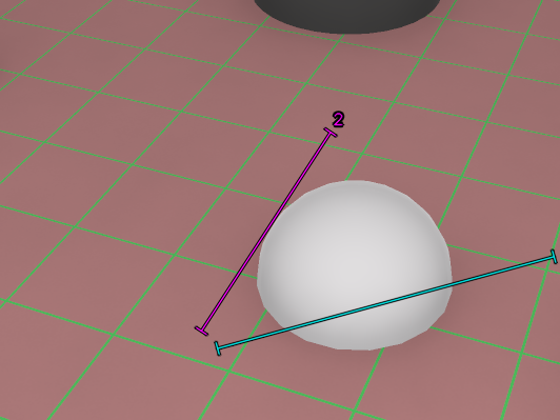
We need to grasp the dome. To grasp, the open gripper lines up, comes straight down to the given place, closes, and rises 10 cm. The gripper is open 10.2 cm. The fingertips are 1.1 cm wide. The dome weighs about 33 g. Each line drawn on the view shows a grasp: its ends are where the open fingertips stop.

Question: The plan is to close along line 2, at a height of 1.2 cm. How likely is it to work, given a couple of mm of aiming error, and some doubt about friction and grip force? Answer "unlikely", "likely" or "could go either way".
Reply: unlikely
